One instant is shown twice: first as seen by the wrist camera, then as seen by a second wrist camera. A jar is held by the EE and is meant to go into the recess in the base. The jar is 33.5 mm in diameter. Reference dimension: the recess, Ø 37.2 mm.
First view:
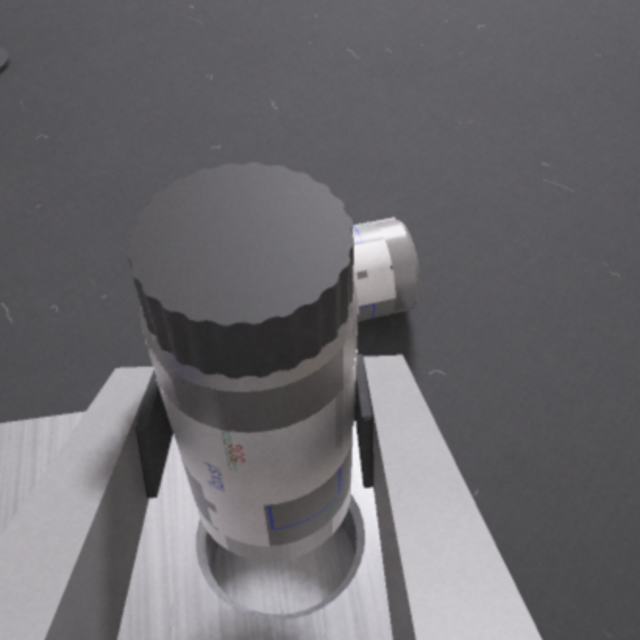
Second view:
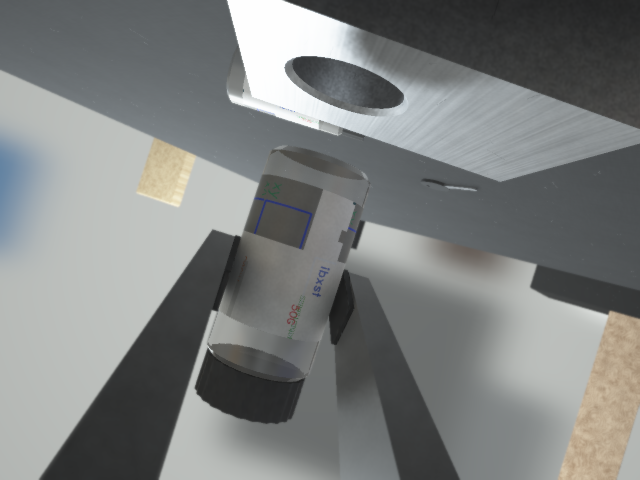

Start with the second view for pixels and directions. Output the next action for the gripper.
It's lined up and straight, so slide it straight in.
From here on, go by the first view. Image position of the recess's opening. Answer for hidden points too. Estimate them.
(280, 534)
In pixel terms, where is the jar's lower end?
(274, 491)
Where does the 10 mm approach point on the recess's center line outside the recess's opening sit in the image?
(278, 516)
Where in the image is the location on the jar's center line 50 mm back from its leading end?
(256, 353)
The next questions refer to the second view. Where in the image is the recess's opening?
(345, 89)
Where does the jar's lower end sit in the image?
(322, 163)
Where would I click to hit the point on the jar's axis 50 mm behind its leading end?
(272, 315)
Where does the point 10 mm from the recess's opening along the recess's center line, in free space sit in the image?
(336, 119)
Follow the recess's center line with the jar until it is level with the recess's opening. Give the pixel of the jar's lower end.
(346, 88)
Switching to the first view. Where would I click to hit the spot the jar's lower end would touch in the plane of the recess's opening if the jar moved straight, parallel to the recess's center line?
(280, 539)
